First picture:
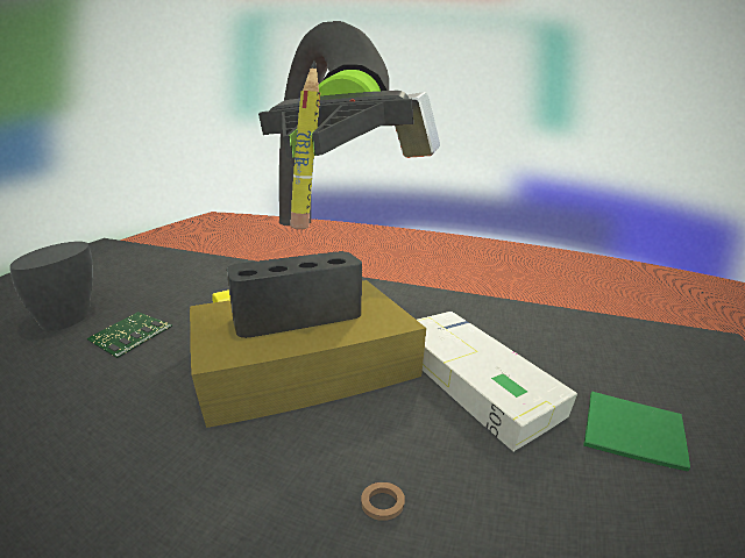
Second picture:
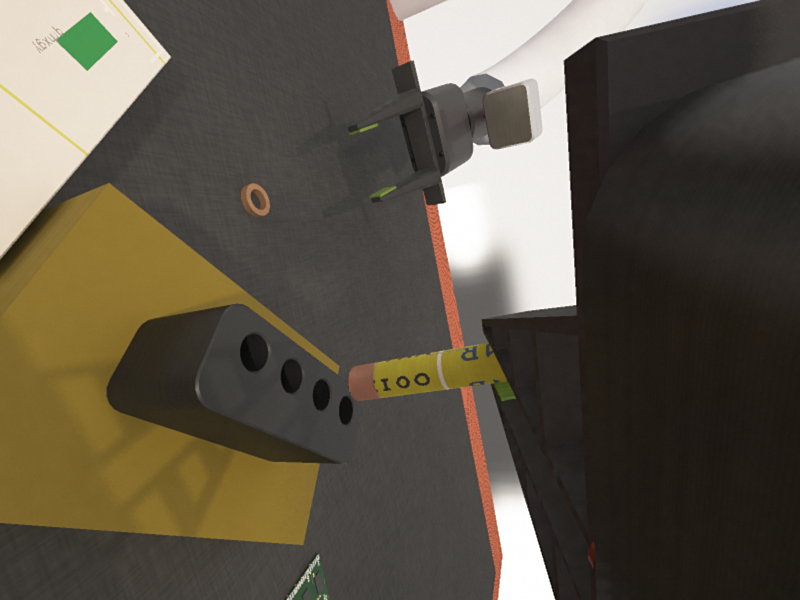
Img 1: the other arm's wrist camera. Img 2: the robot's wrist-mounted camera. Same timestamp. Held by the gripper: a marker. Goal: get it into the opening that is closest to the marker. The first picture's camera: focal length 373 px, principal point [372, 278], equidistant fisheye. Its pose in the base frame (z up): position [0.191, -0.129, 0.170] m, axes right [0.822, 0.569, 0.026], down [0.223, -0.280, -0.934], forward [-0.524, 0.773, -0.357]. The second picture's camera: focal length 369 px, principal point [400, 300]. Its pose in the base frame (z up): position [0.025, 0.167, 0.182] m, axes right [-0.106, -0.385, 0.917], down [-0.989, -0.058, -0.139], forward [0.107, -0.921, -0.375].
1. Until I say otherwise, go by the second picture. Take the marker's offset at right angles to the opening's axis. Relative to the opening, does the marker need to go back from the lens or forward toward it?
Forward toward the lens, 2.7 mm.
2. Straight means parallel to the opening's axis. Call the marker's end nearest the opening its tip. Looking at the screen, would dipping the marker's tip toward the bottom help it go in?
No
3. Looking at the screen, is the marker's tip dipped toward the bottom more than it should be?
Yes
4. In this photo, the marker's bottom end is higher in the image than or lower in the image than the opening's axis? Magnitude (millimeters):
lower, 4.5 mm
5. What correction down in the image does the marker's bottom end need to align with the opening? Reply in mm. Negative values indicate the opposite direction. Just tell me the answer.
-4.5
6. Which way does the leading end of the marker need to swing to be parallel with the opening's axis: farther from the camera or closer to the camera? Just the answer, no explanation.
closer
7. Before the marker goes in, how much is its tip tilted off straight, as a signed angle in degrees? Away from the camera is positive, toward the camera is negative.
+3°
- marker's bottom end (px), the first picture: [299, 227]
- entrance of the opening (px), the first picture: [307, 264]
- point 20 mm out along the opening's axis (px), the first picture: [306, 237]
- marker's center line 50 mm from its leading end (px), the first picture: [304, 154]
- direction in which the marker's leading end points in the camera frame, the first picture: [-0.11, 0.92, 0.37]
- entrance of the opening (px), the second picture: [293, 375]
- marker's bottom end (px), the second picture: [355, 383]
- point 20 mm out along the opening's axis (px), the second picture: [336, 372]
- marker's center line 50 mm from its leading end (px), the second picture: [488, 363]
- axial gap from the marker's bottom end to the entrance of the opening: 26.5 mm
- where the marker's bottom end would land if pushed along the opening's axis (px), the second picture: [297, 387]
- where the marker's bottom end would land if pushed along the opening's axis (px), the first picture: [300, 264]
